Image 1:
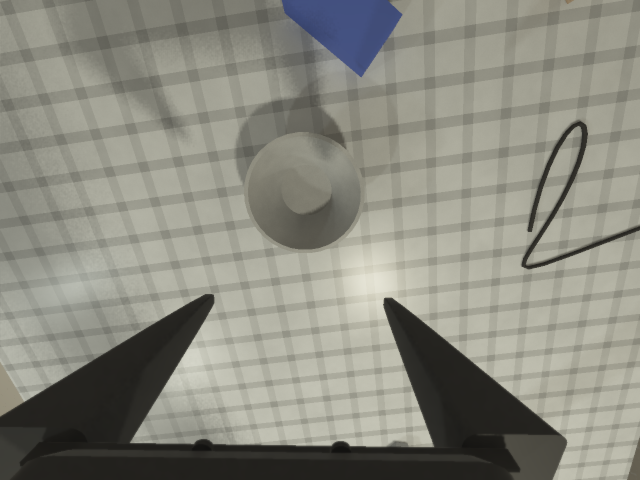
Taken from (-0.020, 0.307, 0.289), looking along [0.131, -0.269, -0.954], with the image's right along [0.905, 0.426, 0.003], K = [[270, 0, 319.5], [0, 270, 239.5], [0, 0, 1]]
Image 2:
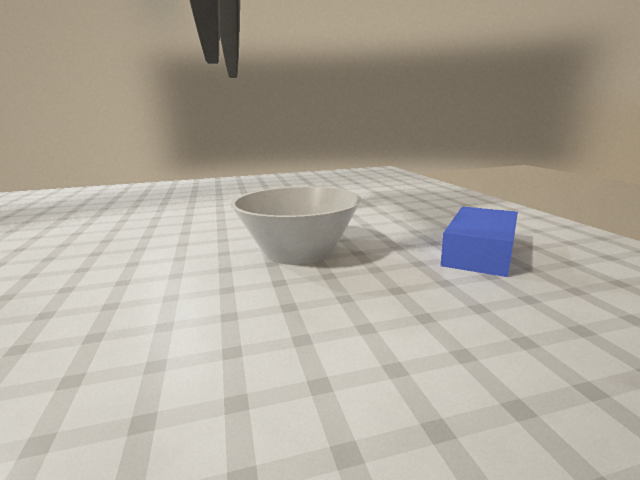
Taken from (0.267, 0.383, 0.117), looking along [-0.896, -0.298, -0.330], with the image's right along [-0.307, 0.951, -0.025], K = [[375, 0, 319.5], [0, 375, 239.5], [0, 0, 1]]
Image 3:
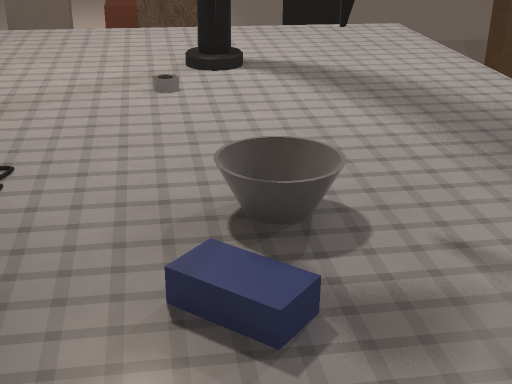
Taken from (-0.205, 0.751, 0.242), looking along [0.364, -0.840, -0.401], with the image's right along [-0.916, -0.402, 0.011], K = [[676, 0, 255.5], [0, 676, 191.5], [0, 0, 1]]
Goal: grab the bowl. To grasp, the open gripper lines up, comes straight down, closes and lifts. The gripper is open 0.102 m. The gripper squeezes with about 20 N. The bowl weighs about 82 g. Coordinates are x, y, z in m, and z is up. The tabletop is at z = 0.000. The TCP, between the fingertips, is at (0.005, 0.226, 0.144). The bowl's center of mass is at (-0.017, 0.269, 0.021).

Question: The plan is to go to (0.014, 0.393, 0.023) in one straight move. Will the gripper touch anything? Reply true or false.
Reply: false
